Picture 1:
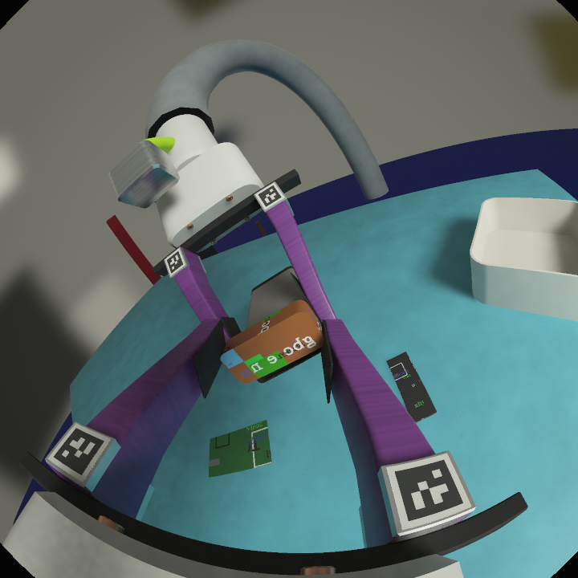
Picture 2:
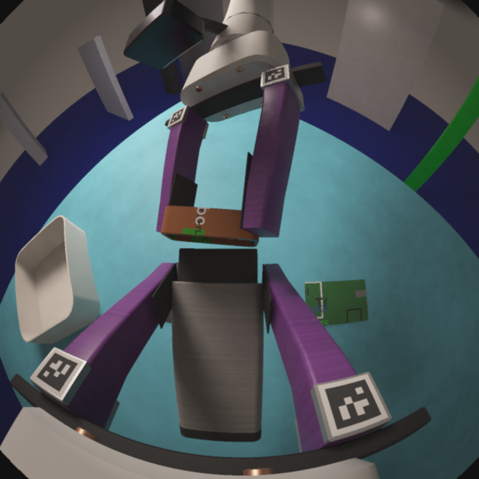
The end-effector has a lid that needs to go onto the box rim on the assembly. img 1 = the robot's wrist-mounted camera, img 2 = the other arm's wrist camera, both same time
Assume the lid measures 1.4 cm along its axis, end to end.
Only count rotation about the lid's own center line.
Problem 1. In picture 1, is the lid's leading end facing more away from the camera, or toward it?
Away
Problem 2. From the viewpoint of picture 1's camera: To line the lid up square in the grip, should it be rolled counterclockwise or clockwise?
Clockwise
